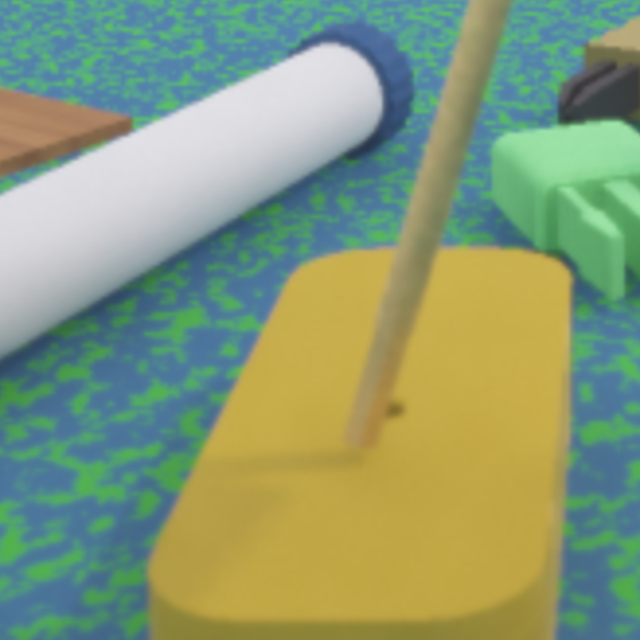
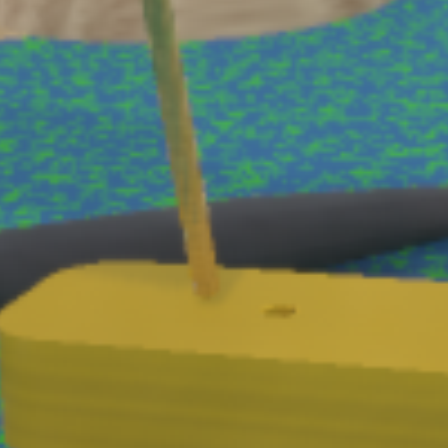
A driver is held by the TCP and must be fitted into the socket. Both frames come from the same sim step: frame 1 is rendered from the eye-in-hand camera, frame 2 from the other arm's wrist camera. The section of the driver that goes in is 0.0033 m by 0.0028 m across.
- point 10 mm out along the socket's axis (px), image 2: [274, 223]
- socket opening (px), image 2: [279, 310]

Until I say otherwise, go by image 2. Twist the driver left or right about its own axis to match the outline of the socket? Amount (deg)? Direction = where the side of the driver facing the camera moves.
Unclear from this view: somewhere between 18° left and 18° right. A closer look or another angle would help.

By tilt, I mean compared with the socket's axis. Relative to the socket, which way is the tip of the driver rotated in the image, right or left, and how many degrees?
Right, 5 degrees
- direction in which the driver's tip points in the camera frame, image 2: [0.17, 0.91, 0.39]
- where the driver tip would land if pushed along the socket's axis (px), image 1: [360, 458]
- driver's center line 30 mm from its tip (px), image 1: [464, 91]
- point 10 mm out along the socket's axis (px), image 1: [380, 295]

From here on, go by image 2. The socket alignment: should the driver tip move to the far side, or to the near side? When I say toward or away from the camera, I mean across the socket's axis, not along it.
near side
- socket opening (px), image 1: [382, 408]
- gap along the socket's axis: 1.5 mm

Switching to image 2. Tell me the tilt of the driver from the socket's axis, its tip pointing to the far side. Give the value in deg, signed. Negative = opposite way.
16

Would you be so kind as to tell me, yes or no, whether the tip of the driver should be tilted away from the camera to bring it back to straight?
No
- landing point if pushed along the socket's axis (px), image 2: [208, 303]
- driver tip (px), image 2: [207, 290]
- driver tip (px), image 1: [360, 440]
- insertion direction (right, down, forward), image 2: [0.07, 0.99, 0.13]

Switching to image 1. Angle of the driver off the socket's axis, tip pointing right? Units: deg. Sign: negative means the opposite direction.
-17

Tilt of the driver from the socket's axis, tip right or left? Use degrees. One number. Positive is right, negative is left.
-17
